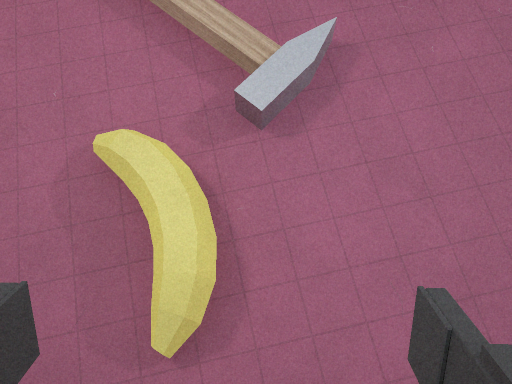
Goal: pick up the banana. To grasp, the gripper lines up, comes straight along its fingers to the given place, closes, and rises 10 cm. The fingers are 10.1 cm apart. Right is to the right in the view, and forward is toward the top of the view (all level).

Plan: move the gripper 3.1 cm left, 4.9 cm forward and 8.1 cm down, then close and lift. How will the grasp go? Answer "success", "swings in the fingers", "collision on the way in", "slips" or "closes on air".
success

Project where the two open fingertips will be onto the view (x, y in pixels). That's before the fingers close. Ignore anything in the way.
(71, 233) and (277, 235)

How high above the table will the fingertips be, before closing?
1.3 cm

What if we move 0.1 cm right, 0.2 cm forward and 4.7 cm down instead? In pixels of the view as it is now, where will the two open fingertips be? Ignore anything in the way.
(98, 326) and (370, 329)
